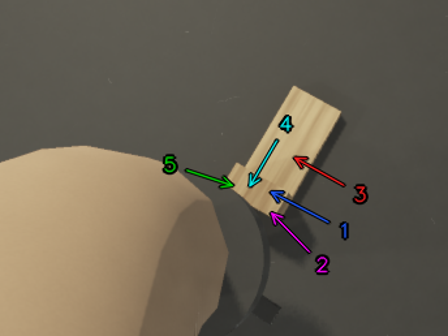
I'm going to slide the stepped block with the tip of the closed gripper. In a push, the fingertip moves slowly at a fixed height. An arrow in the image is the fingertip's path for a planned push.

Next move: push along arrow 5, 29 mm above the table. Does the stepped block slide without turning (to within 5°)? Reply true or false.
false
